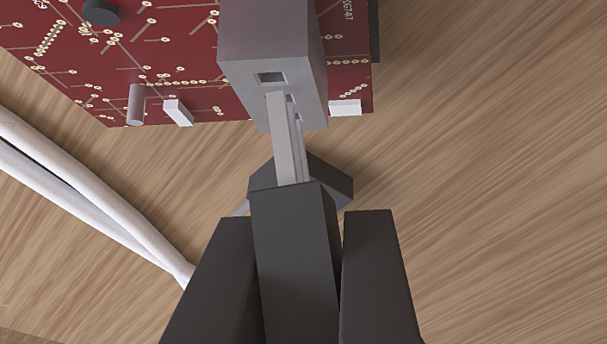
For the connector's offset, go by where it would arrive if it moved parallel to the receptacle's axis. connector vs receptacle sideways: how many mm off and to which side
0.8 mm, right

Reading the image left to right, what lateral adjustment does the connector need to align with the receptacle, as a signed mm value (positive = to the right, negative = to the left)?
-0.8 mm

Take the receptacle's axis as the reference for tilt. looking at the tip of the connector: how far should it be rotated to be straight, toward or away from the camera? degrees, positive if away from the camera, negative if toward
+6°

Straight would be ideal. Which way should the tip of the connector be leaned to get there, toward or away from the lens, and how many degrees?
Away from the lens, 6°

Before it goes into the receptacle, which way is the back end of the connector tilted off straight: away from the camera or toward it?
The back end is tilted 6° away from the camera.

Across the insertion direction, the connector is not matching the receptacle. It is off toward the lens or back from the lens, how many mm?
Toward the lens, 7.4 mm.

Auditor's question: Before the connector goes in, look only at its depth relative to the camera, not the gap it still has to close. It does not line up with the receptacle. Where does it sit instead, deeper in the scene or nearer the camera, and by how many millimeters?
Nearer the camera, 7.4 mm

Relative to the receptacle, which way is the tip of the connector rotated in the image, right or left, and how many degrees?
Left, 8 degrees

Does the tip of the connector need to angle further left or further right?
Further right

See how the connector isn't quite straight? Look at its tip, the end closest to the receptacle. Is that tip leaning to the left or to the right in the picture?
Left
